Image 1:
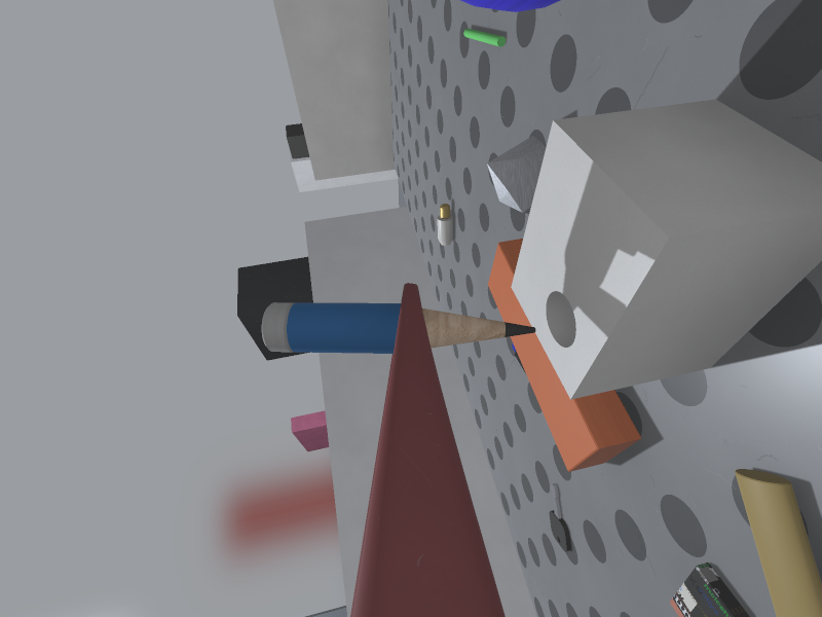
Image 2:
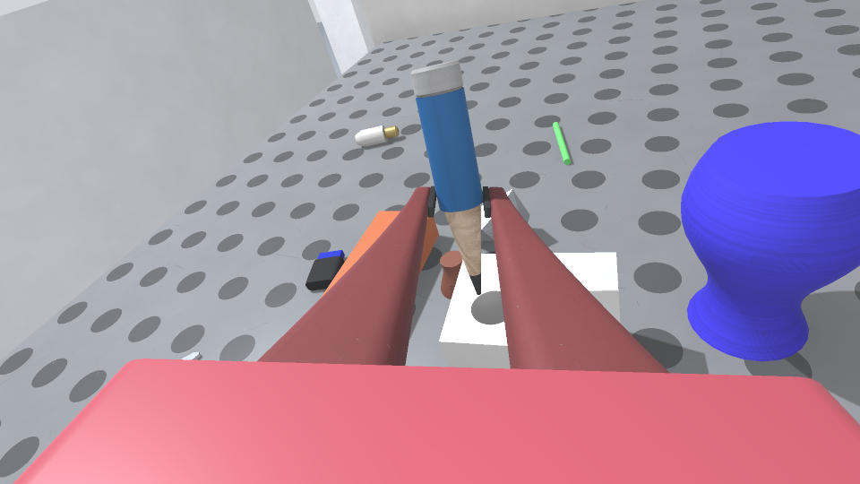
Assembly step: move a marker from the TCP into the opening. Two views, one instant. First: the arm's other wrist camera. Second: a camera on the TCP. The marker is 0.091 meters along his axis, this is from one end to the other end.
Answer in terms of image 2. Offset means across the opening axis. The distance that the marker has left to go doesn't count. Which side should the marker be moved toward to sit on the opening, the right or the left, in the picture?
right
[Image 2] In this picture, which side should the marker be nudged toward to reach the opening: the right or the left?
It should be nudged toward the right.
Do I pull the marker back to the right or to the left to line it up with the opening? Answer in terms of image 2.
right
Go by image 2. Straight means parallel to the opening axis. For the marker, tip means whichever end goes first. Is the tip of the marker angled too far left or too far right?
Too far left
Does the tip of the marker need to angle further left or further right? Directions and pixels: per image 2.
Further right
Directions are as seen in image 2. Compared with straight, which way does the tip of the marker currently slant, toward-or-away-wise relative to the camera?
Toward the camera
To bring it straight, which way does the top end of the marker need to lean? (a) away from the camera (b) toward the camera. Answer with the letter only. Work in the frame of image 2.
b
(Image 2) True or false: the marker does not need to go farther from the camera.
True
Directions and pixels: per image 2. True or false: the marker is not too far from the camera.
False
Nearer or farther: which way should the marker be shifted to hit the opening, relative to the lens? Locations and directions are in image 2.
Nearer
